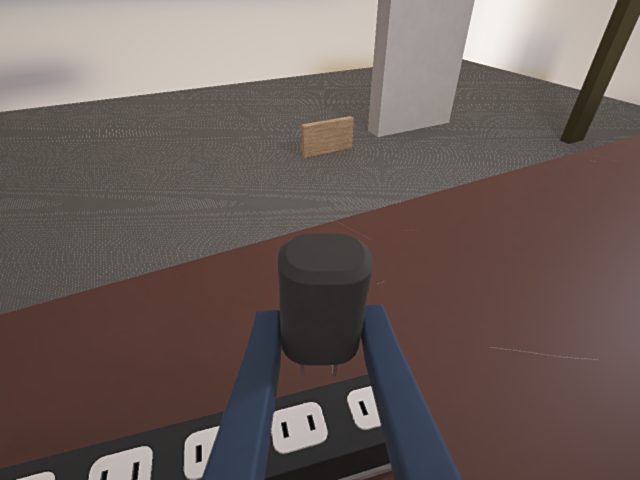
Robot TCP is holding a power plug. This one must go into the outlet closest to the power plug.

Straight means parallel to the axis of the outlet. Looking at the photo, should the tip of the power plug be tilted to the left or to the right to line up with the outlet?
To the right.

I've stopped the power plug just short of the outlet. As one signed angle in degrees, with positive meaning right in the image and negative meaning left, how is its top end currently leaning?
2.2°

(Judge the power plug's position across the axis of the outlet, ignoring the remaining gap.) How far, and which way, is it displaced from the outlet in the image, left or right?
9.7 mm right

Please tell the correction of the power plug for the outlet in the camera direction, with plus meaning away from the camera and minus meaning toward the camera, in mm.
-1.1 mm

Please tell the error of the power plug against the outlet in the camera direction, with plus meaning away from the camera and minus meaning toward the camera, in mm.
+1.1 mm

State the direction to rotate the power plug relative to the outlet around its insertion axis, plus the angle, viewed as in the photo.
counterclockwise, 13.1°
